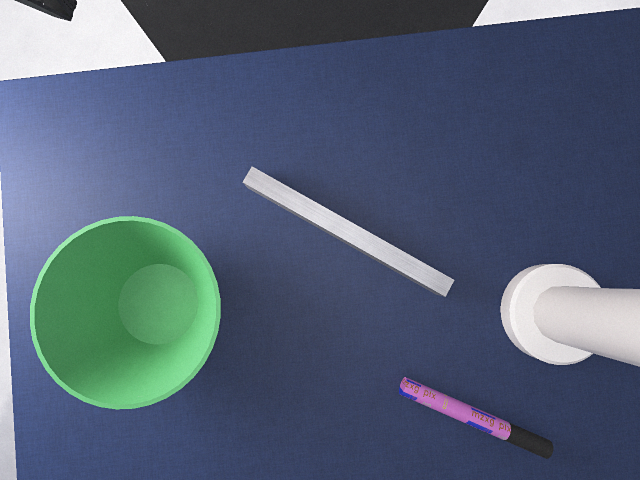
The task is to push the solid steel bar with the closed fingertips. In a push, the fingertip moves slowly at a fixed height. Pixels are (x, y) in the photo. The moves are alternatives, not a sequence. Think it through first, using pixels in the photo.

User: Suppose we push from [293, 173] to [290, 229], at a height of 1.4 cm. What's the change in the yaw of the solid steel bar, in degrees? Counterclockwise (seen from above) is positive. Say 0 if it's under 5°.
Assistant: Center of mass: [346, 232]
Looking along the push, its line passes 5.2 cm right of the center of mass.
Pushing on the right turns it counterclockwise.
Answer: 21

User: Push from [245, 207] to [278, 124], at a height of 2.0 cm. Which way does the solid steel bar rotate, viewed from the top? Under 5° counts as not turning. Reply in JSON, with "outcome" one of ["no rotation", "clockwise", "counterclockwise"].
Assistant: Center of mass: [346, 232]
Looking along the push, its line passes 9.4 cm left of the center of mass.
Pushing on the left turns it clockwise.
Answer: {"outcome": "clockwise"}

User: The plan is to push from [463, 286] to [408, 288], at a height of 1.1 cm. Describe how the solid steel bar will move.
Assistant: Center of mass: [346, 232]
Looking along the push, its line passes 5.3 cm left of the center of mass.
Pushing on the left turns it clockwise.
Answer: It slides, and turns clockwise by about 10° (seen from above).
